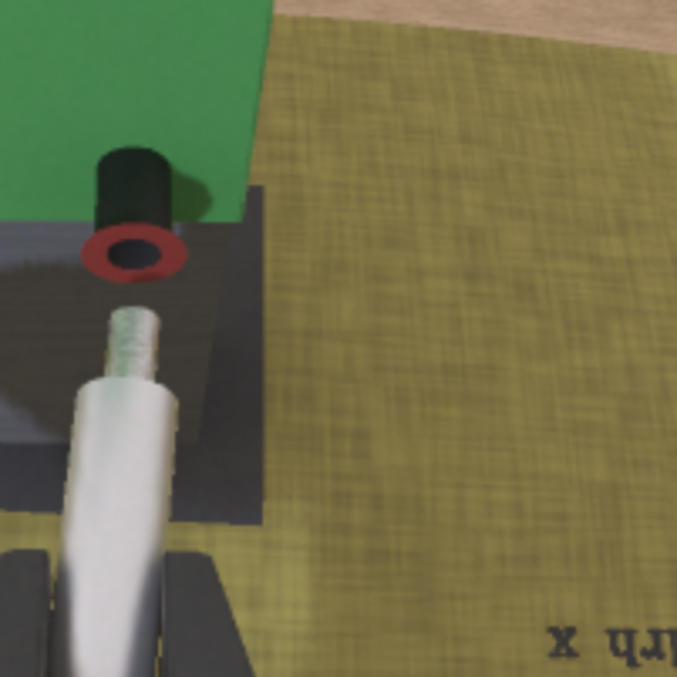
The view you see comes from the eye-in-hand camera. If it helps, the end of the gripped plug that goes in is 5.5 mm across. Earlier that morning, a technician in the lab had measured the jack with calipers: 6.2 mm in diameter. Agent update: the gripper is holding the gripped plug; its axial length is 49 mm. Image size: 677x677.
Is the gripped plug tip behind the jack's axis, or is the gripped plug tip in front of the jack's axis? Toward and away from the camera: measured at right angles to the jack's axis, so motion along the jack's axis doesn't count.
behind
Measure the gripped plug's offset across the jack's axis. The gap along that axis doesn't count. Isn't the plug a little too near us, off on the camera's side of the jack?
No
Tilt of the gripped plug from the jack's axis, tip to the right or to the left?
right
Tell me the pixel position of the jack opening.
(133, 254)
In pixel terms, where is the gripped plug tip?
(135, 314)
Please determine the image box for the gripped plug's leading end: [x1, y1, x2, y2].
[118, 304, 152, 323]
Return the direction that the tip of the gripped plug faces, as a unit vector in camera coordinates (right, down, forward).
[0.10, -0.87, 0.48]
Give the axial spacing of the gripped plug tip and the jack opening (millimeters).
6.1 mm
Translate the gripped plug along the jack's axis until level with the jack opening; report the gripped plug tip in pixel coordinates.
(135, 268)
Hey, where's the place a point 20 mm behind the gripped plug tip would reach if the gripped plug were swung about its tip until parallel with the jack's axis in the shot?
(136, 478)
